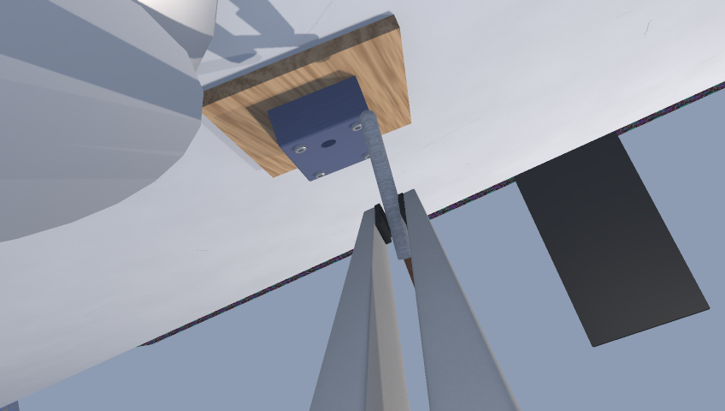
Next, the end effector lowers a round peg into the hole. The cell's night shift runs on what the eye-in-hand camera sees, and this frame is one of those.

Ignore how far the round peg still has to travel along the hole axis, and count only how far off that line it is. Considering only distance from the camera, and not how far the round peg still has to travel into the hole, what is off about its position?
It is too close to the camera
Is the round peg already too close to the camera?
Yes
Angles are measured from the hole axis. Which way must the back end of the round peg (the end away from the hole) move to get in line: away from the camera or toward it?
Toward it
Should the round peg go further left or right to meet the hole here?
left
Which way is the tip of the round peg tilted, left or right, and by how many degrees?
Right, 5.4 degrees
